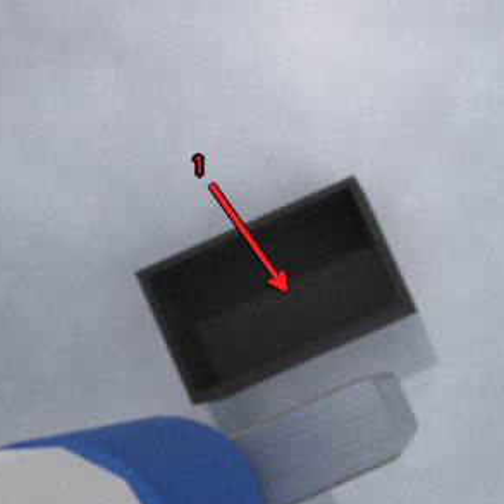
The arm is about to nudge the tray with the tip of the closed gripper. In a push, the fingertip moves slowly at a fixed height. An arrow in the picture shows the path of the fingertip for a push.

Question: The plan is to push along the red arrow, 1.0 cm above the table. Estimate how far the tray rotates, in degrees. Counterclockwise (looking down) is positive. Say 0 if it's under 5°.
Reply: 0

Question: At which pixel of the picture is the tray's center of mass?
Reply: [286, 293]

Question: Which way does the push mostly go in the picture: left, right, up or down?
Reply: down

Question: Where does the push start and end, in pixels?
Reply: From [212, 185] to [284, 288]
